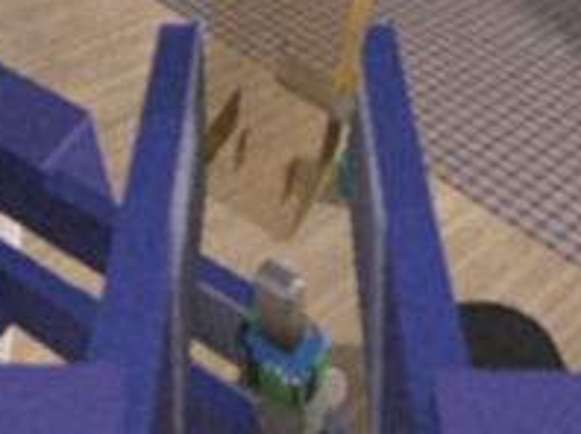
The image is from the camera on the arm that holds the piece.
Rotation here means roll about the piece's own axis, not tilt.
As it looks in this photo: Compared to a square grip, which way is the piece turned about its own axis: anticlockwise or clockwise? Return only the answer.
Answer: clockwise
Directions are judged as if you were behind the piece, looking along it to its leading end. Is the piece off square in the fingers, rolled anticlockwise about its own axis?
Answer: no
